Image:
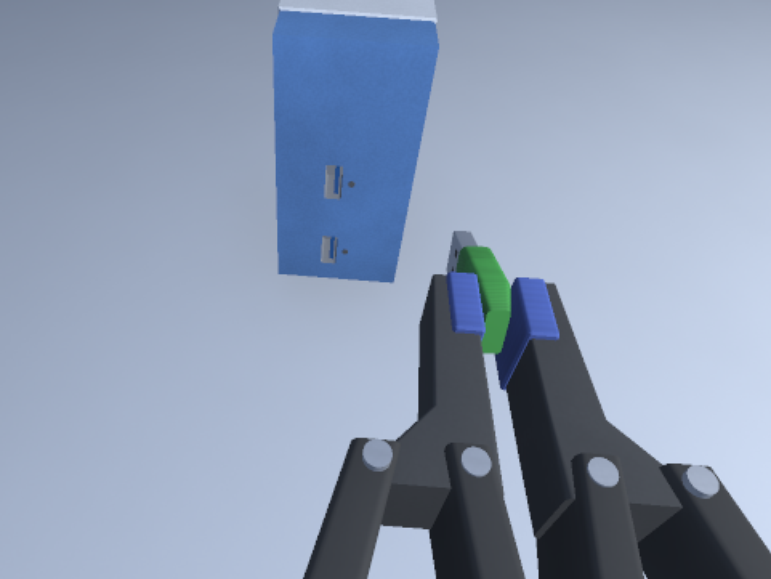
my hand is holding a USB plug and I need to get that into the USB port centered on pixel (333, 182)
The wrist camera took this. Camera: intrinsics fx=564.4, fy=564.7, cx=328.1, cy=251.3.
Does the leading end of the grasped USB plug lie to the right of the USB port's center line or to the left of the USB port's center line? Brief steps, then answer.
Tip at [458, 251], USB port at [333, 182]
Gap along the axis ≈ 29.5 mm
Pushed straight in, it lands at [448, 180]
Its miss has a component of 114.6 px to the right
Scale that way ≈ 3.39 px/mm
Offset = 114.6 / 3.39 = 33.8 mm
Answer: Right
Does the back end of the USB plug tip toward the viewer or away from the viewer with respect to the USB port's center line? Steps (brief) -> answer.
Tip at [458, 251]
30 mm back along its center line: [490, 323]
If it were straight, that would be at [471, 347]
The difference has a component of 20.5 px toward the viewer
At about 2.84 px/mm, that's 20.5 / 2.84 = 7.2 mm
Its back end leans asin(7.2 / 30) = 14° that way, so its tip points away from the viewer
Answer: Toward
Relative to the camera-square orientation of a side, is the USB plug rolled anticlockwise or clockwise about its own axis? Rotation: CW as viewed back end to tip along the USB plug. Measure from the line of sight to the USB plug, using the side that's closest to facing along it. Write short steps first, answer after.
Across its tip, its midline runs from [449, 251] to [466, 251]
Square to the camera, that would run from [449, 254] to [466, 247]
So it's rolled about 30° clockwise
Answer: Clockwise
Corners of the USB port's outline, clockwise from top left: [326, 164], [343, 166], [340, 199], [324, 198]
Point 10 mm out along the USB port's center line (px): [331, 204]
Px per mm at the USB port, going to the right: 3.3
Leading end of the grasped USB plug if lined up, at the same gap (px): [327, 252]
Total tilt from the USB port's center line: 15°
